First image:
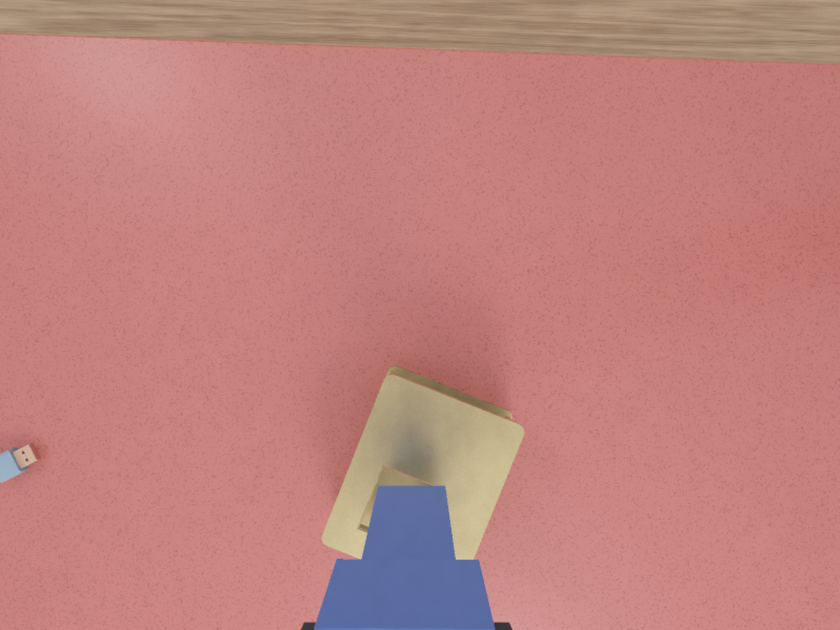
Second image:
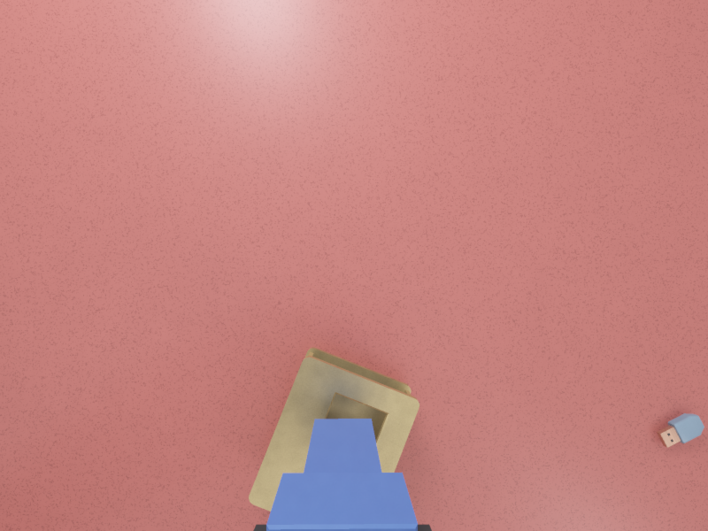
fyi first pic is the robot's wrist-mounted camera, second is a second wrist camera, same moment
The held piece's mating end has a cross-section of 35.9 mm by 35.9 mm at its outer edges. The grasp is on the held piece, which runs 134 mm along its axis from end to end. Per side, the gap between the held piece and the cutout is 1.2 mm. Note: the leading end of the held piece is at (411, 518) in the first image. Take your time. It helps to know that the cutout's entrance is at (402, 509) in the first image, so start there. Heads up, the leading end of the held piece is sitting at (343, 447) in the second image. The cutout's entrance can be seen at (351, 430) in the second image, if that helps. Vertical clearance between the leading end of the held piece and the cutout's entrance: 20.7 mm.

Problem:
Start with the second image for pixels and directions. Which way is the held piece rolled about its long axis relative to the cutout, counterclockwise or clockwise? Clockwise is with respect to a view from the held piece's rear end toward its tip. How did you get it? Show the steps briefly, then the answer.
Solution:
Across its tip, its midline runs from (314, 447) to (371, 447)
Matched to the cutout, that would run from (316, 436) to (369, 457)
So it's rolled about 22° counterclockwise
Answer: counterclockwise

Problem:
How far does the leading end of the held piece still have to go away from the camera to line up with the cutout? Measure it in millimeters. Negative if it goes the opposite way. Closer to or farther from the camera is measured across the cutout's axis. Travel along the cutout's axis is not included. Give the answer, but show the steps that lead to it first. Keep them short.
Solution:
The second image: tip at (343, 447), cutout at (351, 430)
The first image: tip at (411, 518), cutout at (402, 509)
Let g be the gap along the axis, d the offset away from the second image's camera, and s the offset to the right in the second image
s ≈ -5.8 mm
In the second image it looks 9.7 mm out along the axis: 0.32 g + 0.95 d + 0.03 s = 9.7
In the first image it looks 4.1 mm out along the axis: 0.38 g - 0.92 d + 0.1 s = 4.1
Solving: g = 20.6 mm, d = 3.4 mm
Answer: -3.4

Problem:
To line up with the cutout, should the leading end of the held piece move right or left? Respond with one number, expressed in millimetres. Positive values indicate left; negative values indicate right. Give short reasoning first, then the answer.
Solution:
Tip at (343, 447), cutout at (351, 430)
Gap along the axis ≈ 20.7 mm
Pushed straight in, it lands at (343, 435)
Its miss has a component of 8.5 px left
Scale that way ≈ 1.47 px/mm
Offset = 8.5 / 1.47 = 5.8 mm
Answer: -5.8
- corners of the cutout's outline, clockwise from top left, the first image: (383, 466), (445, 491), (420, 552), (359, 527)
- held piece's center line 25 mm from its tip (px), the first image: (410, 540)
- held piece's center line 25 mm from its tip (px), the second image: (343, 464)
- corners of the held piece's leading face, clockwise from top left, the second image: (314, 418), (371, 418), (371, 475), (314, 476)
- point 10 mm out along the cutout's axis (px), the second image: (351, 435)
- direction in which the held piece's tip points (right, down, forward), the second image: [-0.01, 0.03, 1.00]
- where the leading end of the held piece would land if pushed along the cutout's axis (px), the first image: (412, 503)
